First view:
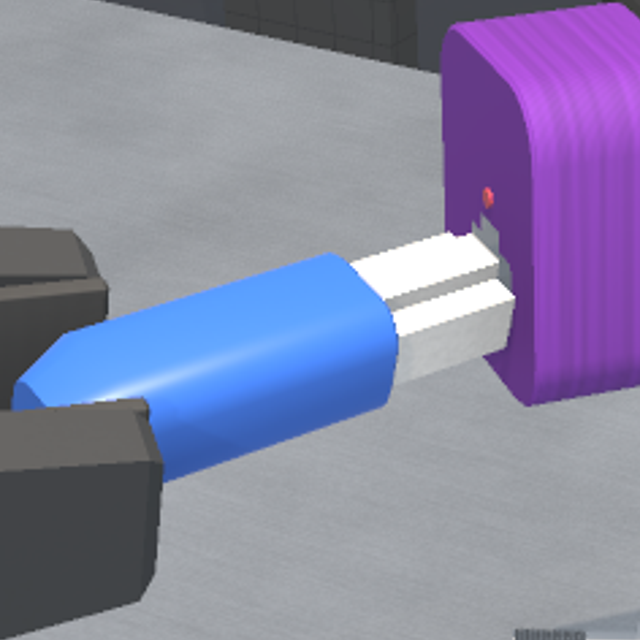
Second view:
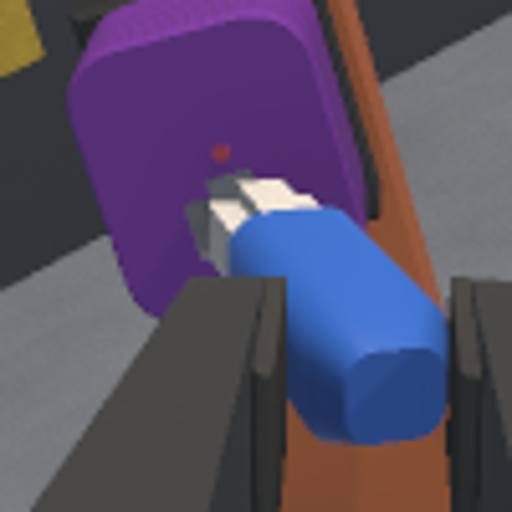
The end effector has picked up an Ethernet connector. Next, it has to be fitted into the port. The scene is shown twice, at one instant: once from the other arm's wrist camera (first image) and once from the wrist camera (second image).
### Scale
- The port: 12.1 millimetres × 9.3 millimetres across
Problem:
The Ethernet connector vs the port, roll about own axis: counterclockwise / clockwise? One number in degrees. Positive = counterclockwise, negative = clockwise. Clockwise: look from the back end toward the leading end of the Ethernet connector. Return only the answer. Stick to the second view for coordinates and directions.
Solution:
-16

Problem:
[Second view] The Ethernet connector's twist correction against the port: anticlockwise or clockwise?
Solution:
The twist correction is anticlockwise.

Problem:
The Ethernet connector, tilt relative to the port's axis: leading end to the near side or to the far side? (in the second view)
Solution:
Far side

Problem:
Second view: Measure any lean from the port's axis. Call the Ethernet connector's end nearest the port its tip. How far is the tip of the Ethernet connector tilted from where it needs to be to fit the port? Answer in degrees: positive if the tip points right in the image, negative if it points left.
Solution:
-16°

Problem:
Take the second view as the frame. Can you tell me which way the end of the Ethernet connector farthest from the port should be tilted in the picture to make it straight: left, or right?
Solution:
Left

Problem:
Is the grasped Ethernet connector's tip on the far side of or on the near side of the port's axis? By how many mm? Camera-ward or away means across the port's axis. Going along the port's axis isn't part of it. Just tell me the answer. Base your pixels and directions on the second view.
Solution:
Near side, 0.3 mm
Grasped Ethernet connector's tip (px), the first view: [479, 289]
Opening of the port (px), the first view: [491, 273]
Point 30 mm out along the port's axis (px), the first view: [205, 320]
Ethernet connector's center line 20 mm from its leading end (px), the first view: [314, 343]
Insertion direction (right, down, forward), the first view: [0.92, -0.17, 0.35]
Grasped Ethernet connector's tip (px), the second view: [258, 225]
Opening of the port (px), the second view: [242, 219]
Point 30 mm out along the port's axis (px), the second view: [226, 337]
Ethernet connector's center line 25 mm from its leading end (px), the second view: [318, 299]
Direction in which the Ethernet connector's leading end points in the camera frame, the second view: [-0.29, -0.18, 0.94]
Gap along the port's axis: 2.0 mm
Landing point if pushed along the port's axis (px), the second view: [259, 219]
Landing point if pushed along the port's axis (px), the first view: [497, 286]

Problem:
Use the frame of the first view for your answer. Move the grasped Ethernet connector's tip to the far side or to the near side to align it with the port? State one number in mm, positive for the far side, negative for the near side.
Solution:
1.5

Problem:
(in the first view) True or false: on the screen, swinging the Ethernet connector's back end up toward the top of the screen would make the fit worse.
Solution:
False

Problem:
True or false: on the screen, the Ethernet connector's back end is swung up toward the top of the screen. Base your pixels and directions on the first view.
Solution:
False
